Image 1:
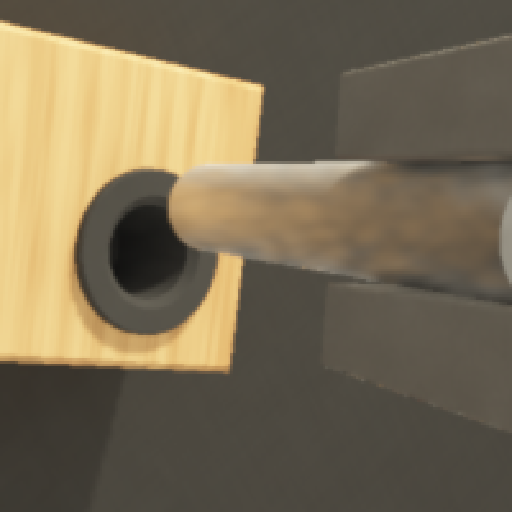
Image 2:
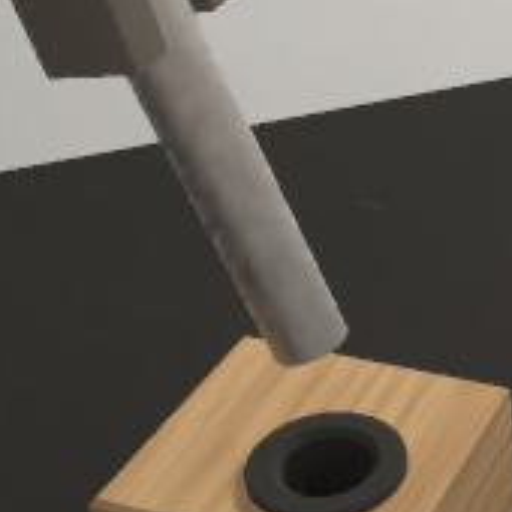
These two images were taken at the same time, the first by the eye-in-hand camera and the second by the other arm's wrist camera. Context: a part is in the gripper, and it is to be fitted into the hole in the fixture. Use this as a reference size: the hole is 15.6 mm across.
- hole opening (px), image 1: (153, 252)
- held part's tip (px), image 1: (209, 207)
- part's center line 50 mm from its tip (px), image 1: (366, 220)
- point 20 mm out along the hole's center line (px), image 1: (228, 261)
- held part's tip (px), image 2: (310, 343)
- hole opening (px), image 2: (325, 460)
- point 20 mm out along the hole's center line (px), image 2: (308, 367)
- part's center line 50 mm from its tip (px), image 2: (173, 70)
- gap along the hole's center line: 18.7 mm
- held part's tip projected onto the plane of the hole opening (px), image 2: (326, 429)
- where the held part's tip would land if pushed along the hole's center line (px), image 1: (139, 203)
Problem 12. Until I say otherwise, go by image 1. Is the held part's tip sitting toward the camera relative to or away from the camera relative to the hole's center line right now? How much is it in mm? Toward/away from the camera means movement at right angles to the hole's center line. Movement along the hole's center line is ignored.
toward, 3.5 mm
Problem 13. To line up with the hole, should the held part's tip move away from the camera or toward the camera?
away
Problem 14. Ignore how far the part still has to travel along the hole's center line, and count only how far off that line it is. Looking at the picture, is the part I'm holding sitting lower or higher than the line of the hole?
higher
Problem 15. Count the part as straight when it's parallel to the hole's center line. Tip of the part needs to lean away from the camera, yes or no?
No
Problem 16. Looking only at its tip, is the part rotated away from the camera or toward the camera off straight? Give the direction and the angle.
Away from the camera, 16°
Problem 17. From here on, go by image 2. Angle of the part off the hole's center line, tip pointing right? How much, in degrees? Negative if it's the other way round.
14
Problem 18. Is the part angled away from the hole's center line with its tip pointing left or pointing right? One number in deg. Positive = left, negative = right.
-14
